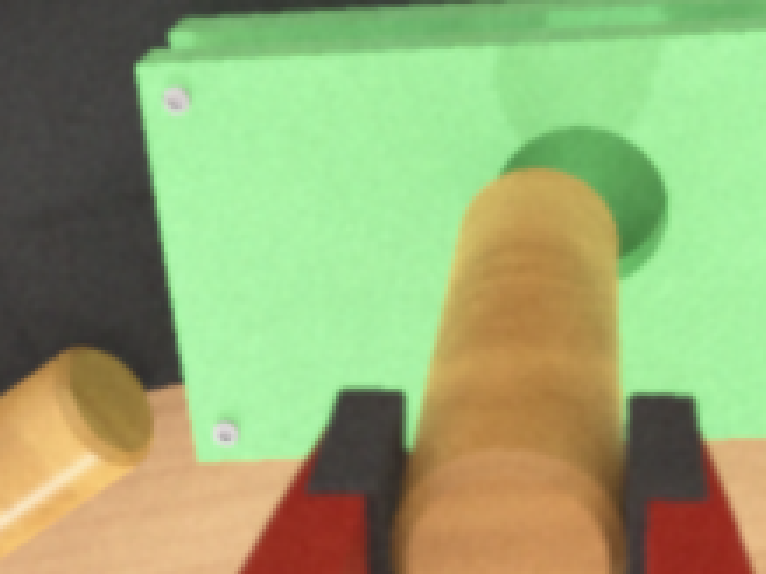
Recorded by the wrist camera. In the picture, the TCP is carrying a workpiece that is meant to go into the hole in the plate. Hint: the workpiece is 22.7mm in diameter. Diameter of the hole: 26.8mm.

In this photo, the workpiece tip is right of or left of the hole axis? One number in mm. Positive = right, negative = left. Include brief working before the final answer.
Tip at (538, 236), hole at (579, 209)
Gap along the axis ≈ 9.8 mm
Pushed straight in, it lands at (540, 209)
Its miss has a component of 39.2 px left
Scale that way ≈ 6.63 px/mm
Offset = 39.2 / 6.63 = 5.9 mm
Answer: -5.9
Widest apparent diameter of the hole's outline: 177 px
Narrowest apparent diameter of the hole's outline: 162 px
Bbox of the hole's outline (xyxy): [491, 126, 668, 289]
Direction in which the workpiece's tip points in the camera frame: [0.01, -0.29, 0.96]
